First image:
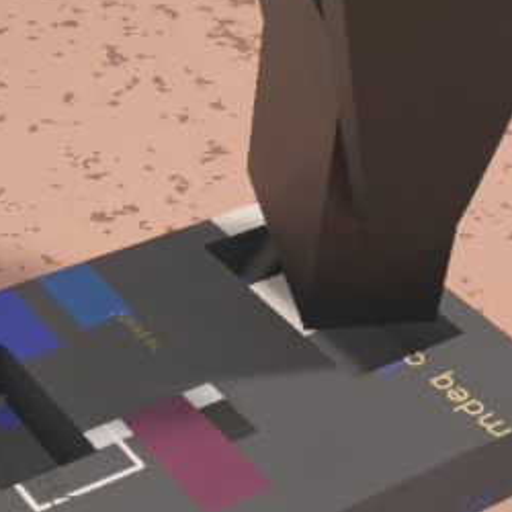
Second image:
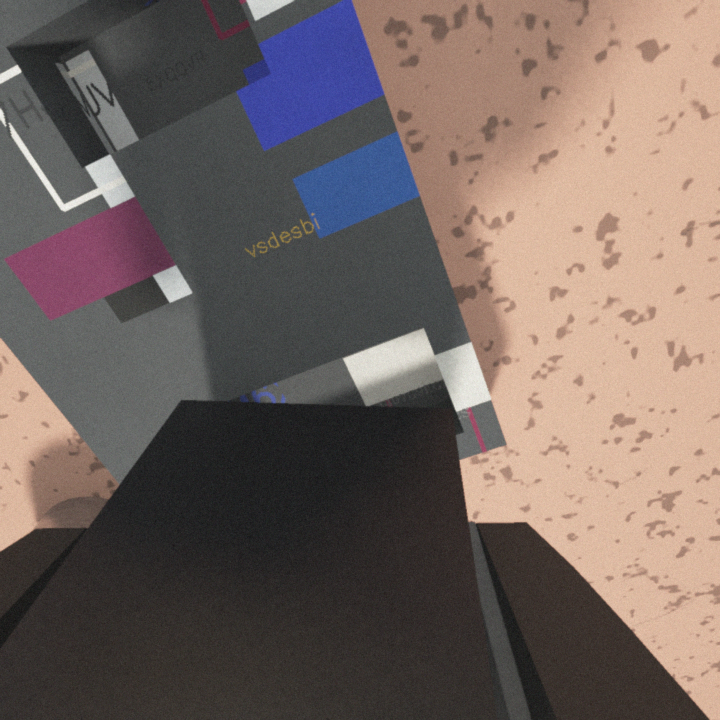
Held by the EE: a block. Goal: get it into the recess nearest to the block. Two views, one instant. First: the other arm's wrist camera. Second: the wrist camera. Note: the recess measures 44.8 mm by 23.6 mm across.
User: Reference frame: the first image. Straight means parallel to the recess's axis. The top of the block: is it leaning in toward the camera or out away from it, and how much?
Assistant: In toward the camera, 4 degrees

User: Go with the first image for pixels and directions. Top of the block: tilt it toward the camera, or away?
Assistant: Away

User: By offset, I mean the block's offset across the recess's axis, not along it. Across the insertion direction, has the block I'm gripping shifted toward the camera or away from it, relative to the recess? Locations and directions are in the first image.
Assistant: It has shifted toward the camera.

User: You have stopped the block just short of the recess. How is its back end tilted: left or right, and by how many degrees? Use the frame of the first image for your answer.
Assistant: Right, 3°

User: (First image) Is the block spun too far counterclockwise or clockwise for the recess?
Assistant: Clockwise
